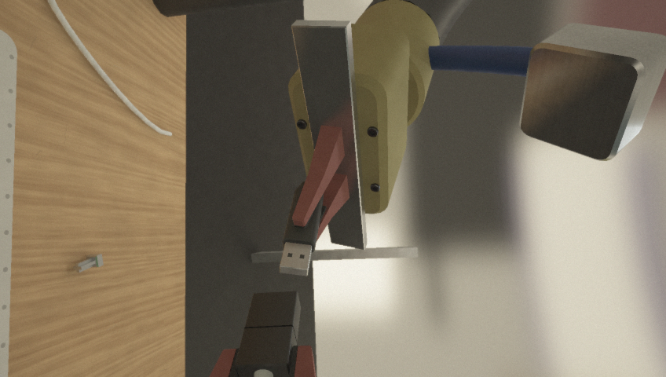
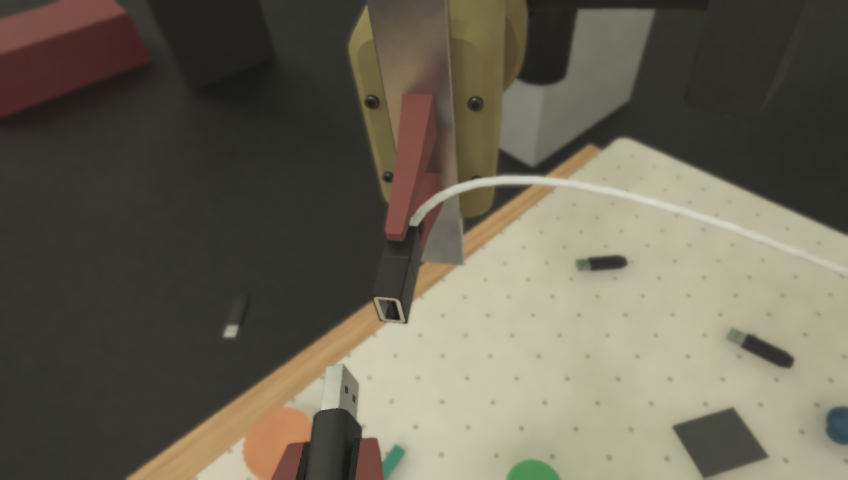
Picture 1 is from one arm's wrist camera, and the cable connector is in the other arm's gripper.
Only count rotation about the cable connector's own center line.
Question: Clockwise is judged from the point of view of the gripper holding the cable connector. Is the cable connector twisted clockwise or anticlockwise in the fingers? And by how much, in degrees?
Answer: 10 deg anticlockwise

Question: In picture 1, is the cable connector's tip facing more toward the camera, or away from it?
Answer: Toward

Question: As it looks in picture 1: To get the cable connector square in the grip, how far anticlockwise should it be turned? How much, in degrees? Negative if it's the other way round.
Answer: 10

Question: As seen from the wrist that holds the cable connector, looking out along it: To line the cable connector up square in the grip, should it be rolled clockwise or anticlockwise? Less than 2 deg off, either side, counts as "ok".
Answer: Clockwise

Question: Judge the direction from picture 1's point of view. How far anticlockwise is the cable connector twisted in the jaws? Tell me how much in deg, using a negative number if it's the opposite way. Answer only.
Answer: -10
